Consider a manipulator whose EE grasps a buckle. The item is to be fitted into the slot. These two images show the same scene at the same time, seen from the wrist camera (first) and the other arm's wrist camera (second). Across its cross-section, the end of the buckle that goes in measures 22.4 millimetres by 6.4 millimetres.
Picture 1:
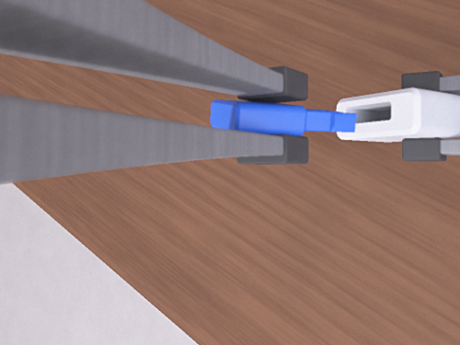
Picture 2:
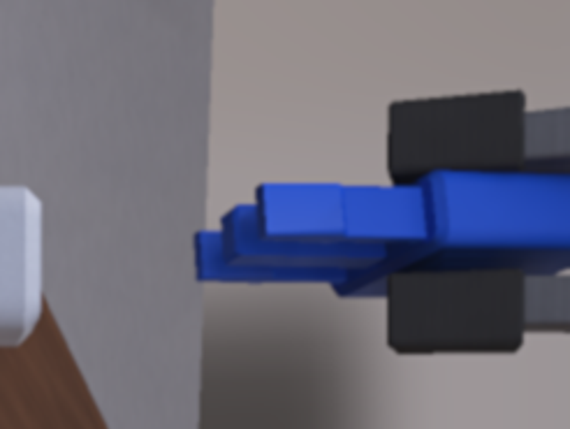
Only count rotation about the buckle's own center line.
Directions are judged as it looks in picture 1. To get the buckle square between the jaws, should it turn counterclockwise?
Yes

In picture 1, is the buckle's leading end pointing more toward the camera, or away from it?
Away
